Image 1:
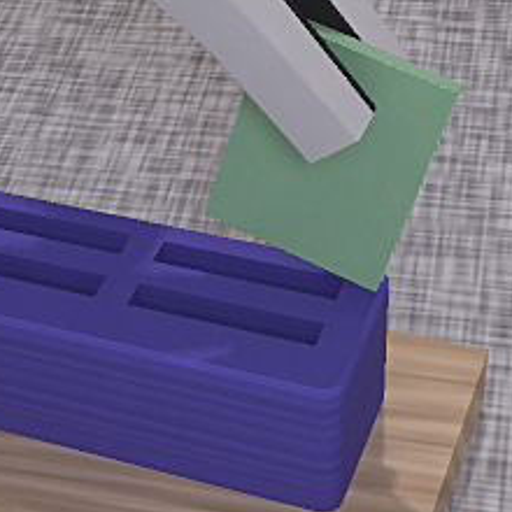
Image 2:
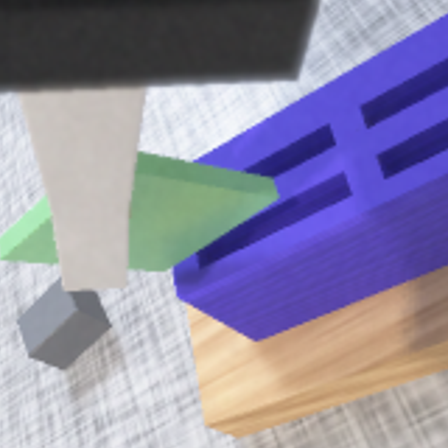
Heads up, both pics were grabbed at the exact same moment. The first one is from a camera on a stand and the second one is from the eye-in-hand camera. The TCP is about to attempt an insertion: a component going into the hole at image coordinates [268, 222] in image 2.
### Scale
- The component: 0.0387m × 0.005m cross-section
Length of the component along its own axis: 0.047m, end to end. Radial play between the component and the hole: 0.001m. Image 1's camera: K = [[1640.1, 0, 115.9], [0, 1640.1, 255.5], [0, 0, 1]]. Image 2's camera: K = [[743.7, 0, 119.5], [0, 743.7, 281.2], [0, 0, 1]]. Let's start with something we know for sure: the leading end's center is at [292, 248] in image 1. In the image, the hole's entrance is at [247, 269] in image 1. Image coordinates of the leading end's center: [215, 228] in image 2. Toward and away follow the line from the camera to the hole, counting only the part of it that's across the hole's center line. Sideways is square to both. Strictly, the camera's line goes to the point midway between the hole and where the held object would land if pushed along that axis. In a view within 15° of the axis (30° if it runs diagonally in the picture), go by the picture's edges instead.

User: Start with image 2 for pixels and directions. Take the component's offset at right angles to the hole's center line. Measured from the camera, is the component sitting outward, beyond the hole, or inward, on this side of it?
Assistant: Outward

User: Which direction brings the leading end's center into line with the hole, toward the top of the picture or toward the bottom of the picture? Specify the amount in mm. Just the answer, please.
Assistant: 8.5 mm up

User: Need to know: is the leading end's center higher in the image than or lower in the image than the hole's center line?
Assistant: lower

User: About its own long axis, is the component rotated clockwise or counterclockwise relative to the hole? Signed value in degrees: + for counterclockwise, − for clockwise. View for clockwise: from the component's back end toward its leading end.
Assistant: -2

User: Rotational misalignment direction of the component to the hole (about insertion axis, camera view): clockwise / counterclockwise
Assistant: clockwise

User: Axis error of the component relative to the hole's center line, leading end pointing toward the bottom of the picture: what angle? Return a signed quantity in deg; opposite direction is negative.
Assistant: -19

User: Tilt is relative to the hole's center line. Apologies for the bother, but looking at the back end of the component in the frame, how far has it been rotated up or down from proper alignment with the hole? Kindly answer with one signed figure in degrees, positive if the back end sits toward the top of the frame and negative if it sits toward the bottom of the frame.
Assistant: -19°
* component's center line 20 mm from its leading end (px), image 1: [322, 167]
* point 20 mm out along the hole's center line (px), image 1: [245, 195]
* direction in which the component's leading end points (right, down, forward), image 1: [-0.24, 0.80, 0.55]
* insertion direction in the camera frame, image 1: [0.08, 0.76, 0.65]
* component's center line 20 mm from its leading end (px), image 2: [151, 220]
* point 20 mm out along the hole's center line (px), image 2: [221, 185]
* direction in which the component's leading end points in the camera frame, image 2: [0.77, 0.04, 0.63]
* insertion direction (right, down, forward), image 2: [0.64, 0.34, 0.69]
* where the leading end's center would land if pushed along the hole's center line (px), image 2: [233, 241]
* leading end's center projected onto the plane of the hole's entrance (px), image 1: [292, 277]
